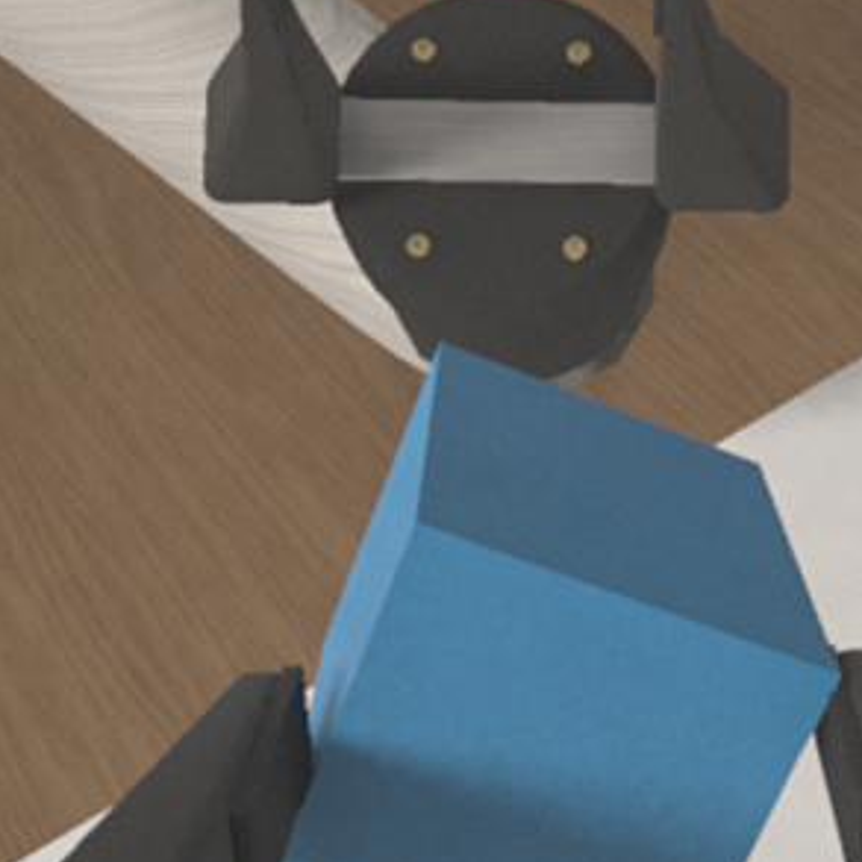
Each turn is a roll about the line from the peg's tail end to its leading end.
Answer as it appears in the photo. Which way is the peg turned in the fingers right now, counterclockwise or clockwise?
Clockwise
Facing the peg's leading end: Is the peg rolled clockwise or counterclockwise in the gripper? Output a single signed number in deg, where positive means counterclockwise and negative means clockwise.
25
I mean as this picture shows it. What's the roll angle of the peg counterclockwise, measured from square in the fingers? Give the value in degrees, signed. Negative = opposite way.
-25
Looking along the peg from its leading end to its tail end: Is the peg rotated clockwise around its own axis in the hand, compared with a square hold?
No
